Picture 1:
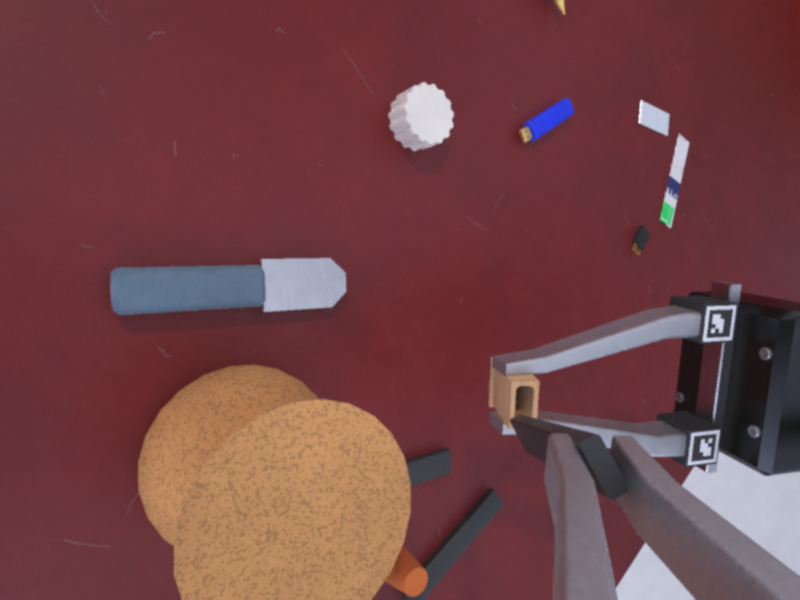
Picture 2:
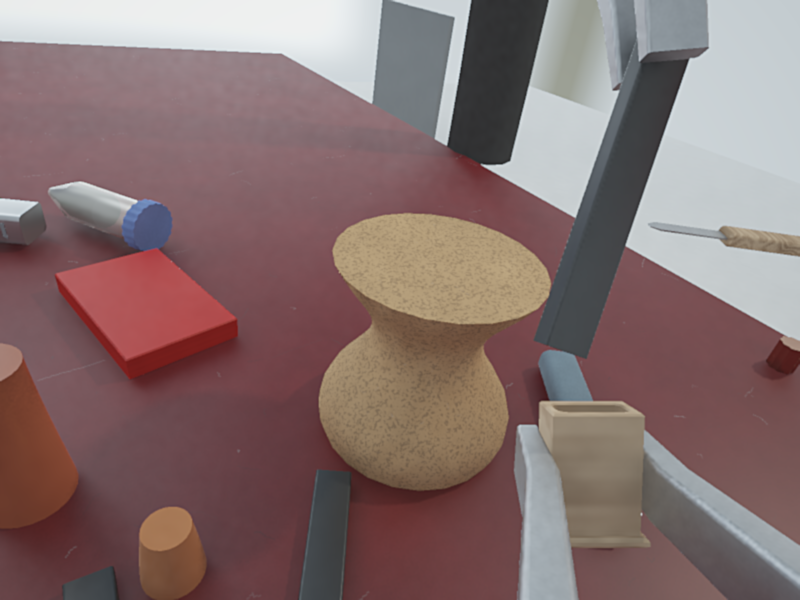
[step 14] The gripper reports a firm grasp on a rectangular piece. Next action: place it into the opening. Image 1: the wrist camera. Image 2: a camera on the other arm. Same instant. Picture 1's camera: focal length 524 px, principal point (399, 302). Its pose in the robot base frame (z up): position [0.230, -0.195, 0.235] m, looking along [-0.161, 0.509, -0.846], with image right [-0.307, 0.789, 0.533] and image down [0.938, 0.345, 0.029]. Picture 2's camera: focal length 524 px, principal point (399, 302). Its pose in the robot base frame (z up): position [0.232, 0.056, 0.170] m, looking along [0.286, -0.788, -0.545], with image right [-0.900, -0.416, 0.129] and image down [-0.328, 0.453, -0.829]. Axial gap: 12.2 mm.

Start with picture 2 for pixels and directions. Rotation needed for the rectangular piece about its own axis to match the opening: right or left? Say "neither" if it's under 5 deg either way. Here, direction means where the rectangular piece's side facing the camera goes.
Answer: left
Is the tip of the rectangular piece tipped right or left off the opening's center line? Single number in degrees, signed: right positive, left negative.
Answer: -17
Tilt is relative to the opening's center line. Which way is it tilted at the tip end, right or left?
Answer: left
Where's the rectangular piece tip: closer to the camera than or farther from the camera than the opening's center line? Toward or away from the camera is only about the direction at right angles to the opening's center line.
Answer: farther
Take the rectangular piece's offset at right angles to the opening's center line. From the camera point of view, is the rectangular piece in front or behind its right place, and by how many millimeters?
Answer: Behind, 1 mm
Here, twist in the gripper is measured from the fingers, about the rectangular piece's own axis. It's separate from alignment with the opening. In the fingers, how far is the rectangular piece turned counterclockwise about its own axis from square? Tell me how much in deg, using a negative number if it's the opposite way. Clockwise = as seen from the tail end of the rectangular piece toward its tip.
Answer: 28
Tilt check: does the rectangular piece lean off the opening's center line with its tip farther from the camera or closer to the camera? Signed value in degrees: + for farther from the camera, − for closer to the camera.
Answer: -10
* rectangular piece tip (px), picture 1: (523, 433)
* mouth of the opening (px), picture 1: (524, 405)
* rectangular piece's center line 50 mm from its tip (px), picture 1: (566, 451)
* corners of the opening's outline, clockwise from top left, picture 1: (516, 386), (534, 386), (532, 424), (514, 424)
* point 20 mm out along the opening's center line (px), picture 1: (541, 427)
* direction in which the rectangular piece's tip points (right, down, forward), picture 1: [0.01, 0.15, 0.99]
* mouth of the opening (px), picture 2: (589, 407)
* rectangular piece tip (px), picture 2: (560, 350)
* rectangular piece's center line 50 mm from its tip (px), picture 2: (632, 140)
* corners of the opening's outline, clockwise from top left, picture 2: (550, 403), (618, 403), (631, 411), (559, 411)
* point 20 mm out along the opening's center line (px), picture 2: (592, 317)
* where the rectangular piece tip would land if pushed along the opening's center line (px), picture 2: (558, 403)
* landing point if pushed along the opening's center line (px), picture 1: (514, 420)
